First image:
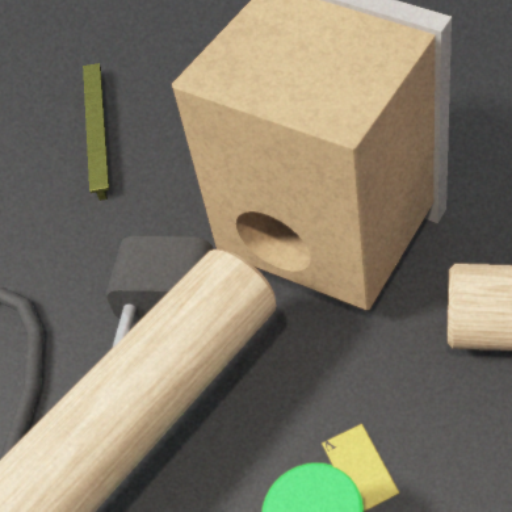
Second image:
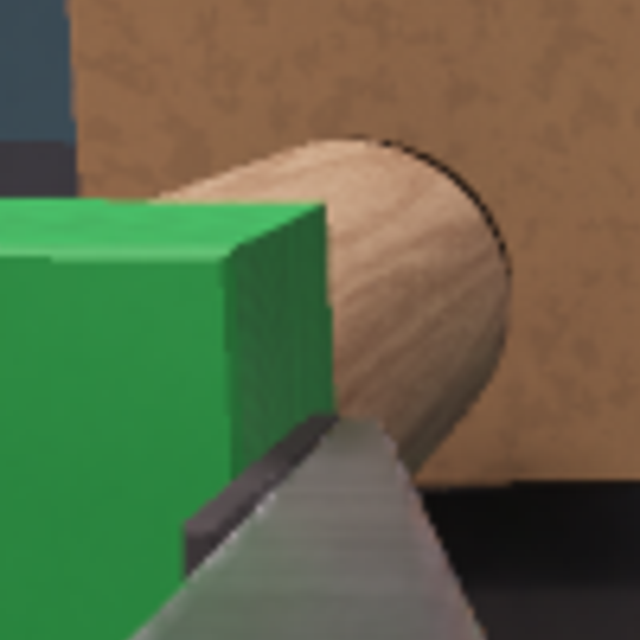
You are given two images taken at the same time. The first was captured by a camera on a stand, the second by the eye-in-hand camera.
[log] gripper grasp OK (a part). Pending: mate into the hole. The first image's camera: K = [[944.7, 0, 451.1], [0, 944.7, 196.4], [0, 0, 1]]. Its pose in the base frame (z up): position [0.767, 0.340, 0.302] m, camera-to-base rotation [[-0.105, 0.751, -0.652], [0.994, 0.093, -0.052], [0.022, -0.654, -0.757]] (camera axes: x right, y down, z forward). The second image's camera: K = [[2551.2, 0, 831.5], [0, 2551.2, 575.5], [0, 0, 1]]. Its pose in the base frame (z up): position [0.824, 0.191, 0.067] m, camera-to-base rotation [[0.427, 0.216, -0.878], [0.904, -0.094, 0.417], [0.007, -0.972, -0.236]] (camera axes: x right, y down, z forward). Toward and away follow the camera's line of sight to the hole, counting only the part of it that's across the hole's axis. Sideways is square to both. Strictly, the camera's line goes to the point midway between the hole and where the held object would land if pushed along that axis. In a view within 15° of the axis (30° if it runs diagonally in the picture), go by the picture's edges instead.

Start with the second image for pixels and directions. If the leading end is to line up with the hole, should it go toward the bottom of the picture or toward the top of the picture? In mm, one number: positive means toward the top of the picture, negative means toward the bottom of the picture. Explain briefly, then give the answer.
Leading end at (355, 298), hole at (363, 287)
Gap along the axis ≈ 18.8 mm
Pushed straight in, it lands at (364, 274)
Its miss has a component of 13.0 px toward the top of the picture
Scale that way ≈ 9.67 px/mm
Offset = 13.0 / 9.67 = 1.3 mm
Final answer: -1.3
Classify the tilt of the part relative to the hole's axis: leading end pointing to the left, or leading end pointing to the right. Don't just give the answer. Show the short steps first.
Leading end at (355, 298)
50 mm back along its center line: (232, 385)
If it were straight, that would be at (324, 382)
The difference has a component of 92.9 px to the left
At about 13.19 px/mm, that's 92.9 / 13.19 = 7.0 mm
Its rear end leans asin(7.0 / 50) = 8° that way, so its leading end points to the right
Final answer: Right
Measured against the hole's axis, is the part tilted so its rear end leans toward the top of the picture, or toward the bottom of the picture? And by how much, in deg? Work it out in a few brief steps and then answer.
Leading end at (355, 298)
50 mm back along its center line: (232, 385)
If it were straight, that would be at (324, 382)
The difference has a component of 2.1 px toward the bottom of the picture
At about 12.82 px/mm, that's 2.1 / 12.82 = 0.2 mm
Its rear end leans asin(0.2 / 50) = 0° that way
Final answer: 0°
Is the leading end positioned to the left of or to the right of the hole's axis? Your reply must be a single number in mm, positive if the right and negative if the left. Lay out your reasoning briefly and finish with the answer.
Leading end at (355, 298), hole at (363, 287)
Gap along the axis ≈ 18.8 mm
Pushed straight in, it lands at (364, 274)
Its miss has a component of 1.9 px to the right
Scale that way ≈ 9.82 px/mm
Offset = 1.9 / 9.82 = 0.2 mm
Final answer: 0.2
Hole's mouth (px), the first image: (273, 242)
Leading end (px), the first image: (244, 278)
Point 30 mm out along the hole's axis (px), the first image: (227, 305)
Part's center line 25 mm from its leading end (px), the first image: (195, 330)
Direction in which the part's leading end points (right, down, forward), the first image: [0.53, -0.64, 0.56]
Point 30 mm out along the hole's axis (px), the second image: (348, 328)
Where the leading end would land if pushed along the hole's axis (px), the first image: (273, 239)
